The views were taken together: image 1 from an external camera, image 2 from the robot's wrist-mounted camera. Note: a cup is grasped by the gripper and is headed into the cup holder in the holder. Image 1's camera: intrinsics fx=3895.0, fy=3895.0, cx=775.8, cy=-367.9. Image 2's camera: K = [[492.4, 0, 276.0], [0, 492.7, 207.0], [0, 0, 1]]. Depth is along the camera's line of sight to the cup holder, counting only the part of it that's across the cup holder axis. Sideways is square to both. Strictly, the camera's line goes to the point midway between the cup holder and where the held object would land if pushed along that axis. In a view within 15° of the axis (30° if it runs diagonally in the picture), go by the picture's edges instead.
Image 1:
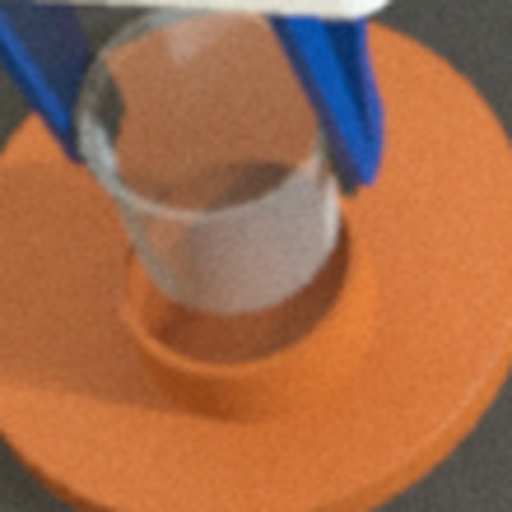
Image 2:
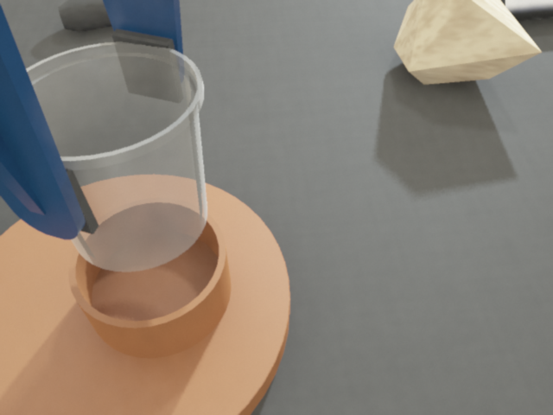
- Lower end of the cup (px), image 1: (235, 223)
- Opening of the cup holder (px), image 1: (237, 260)
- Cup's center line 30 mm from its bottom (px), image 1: (212, 123)
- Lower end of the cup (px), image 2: (141, 217)
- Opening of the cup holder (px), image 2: (148, 256)
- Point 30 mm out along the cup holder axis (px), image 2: (118, 176)
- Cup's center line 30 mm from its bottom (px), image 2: (106, 114)
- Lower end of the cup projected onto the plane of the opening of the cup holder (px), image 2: (152, 249)
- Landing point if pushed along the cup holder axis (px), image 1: (251, 262)
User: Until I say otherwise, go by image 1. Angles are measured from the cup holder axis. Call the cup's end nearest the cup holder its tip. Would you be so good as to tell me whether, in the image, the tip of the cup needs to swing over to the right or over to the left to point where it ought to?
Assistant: It needs to swing 4° over to the right.
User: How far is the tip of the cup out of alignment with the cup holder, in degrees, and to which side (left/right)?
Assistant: 4 degrees, left
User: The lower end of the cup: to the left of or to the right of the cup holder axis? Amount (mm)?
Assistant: Right, 1.8 mm
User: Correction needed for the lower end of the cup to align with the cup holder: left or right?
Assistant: Left
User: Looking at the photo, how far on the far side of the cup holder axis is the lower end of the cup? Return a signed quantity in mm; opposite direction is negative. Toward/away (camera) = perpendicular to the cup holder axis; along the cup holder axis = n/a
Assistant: -1.1
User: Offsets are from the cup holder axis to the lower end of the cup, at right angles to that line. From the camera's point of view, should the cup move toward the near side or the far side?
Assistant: Toward the far side.
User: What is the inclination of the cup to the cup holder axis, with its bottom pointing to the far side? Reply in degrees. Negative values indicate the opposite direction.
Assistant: 0
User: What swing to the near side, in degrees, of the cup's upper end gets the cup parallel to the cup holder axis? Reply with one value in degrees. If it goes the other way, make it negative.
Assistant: 0
